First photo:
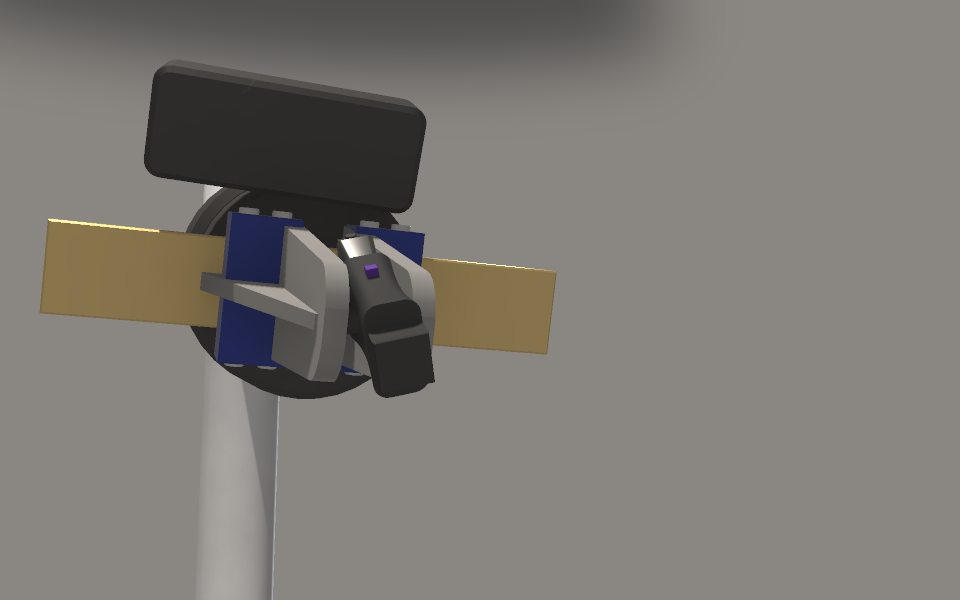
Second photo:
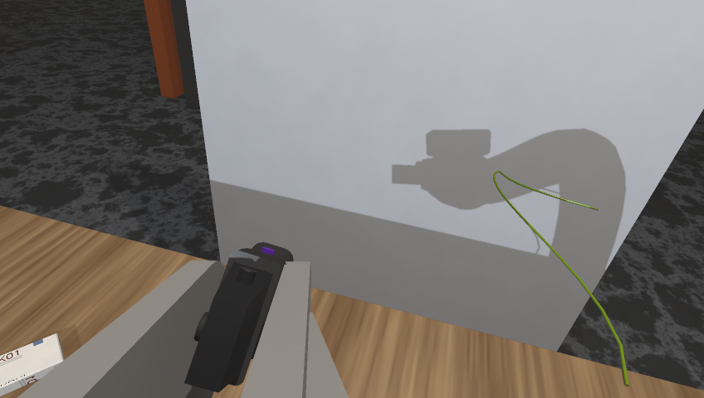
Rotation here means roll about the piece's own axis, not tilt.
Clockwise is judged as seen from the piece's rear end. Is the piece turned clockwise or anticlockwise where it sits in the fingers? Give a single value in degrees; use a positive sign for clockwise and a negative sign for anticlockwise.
17

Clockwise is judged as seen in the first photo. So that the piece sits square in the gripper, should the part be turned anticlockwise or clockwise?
clockwise

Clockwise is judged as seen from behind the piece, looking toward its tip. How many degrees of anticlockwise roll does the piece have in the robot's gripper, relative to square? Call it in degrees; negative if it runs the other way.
-17
